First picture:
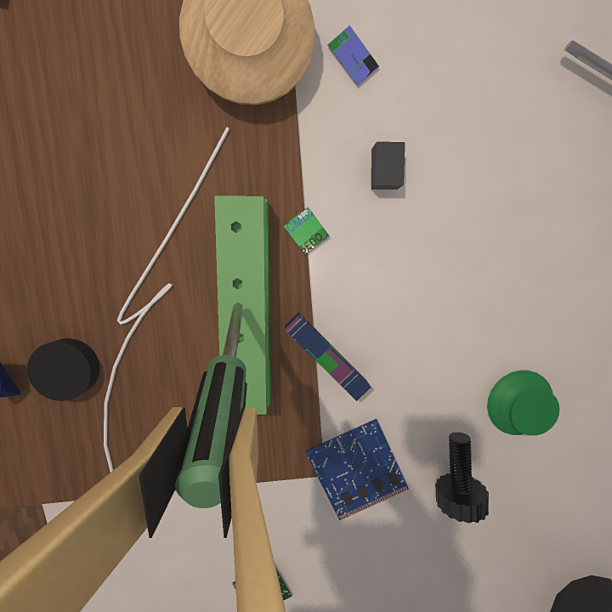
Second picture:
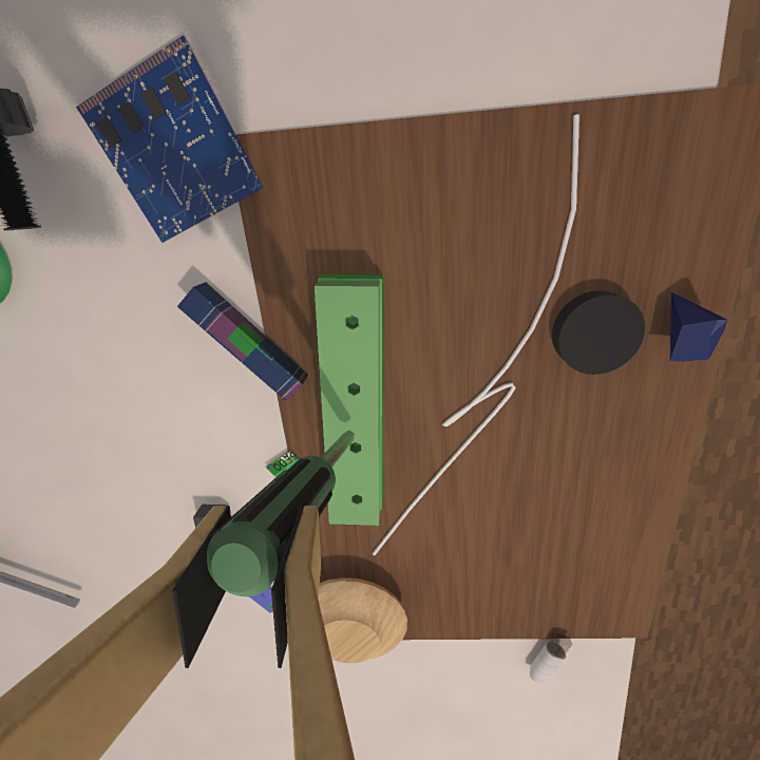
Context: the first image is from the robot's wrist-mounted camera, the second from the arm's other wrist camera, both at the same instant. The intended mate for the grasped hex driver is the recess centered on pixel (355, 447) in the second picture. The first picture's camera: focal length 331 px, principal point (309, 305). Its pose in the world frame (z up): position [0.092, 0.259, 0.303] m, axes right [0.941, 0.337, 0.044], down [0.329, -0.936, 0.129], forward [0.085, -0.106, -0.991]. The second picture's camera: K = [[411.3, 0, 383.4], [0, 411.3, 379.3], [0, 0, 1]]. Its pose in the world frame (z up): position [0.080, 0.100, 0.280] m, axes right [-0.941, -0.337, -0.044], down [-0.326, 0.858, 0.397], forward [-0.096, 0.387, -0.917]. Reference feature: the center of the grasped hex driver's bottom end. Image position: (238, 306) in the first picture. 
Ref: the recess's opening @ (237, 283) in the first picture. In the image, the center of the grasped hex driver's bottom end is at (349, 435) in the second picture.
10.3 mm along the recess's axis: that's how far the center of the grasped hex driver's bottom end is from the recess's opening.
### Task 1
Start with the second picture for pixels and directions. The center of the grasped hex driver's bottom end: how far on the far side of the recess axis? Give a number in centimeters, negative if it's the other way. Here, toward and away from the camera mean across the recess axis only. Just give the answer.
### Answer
-1.37

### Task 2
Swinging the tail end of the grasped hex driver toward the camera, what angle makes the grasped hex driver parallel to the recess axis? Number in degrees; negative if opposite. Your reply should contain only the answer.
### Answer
-17

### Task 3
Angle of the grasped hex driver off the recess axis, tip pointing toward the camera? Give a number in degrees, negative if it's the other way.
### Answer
-17

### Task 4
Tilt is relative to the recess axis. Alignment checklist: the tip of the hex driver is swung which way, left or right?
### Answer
right

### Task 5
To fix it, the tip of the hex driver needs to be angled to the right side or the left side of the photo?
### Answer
It needs to be angled to the left side.

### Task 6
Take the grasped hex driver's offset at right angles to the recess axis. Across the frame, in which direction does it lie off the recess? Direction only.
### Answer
left
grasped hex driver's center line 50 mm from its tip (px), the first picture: (230, 347)
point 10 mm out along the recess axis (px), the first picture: (234, 284)
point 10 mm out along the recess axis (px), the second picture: (353, 457)
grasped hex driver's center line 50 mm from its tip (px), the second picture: (326, 462)
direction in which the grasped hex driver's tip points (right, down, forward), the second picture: [0.12, -0.10, 0.99]
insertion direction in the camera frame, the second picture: [0.04, -0.40, 0.92]
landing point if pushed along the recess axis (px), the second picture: (351, 426)
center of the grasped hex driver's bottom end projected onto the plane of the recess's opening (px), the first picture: (240, 304)

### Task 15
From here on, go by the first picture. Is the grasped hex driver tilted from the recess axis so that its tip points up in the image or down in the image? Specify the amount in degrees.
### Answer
up, 18 deg

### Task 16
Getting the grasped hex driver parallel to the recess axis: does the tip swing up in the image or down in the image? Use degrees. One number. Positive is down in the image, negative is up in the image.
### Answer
18

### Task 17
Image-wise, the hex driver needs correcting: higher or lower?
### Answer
Higher
